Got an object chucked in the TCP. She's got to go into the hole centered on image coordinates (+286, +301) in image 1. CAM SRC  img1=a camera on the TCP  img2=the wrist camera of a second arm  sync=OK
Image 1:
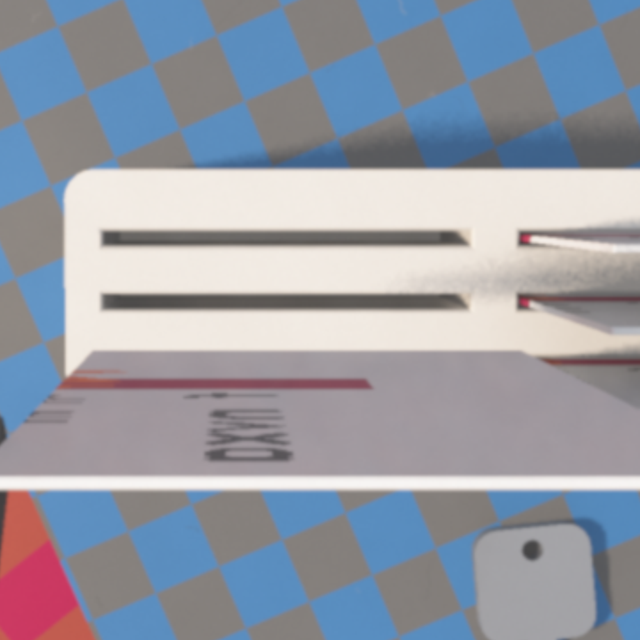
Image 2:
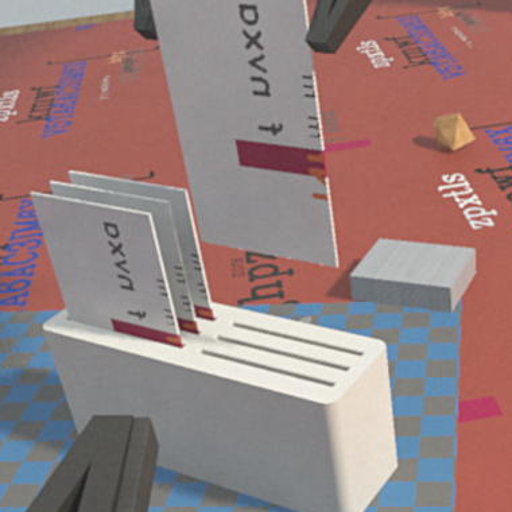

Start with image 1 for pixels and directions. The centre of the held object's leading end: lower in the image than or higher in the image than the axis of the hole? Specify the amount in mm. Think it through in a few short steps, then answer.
Leading end at [307, 353], hole at [286, 301]
Gap along the axis ≈ 36.0 mm
Pushed straight in, it lands at [295, 329]
Its miss has a component of 27.4 px toward the bottom of the picture
Scale that way ≈ 6.61 px/mm
Offset = 27.4 / 6.61 = 4.1 mm
Final answer: 4.1 mm lower

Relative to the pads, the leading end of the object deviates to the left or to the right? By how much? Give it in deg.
0°

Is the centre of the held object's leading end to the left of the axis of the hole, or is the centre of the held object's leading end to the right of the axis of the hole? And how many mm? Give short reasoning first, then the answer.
Leading end at [307, 353], hole at [286, 301]
Gap along the axis ≈ 36.0 mm
Pushed straight in, it lands at [295, 329]
Its miss has a component of 8.3 px to the right
Scale that way ≈ 6.63 px/mm
Offset = 8.3 / 6.63 = 1.3 mm
Final answer: 1.3 mm right
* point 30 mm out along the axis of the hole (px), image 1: [295, 317]
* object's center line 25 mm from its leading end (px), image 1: [318, 376]
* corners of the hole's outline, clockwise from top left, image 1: [102, 293], [471, 293], [471, 310], [102, 310]
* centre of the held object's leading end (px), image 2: [267, 253]
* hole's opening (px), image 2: [279, 351]
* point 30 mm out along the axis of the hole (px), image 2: [266, 276]
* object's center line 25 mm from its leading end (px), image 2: [255, 183]
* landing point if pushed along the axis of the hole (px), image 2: [283, 345]
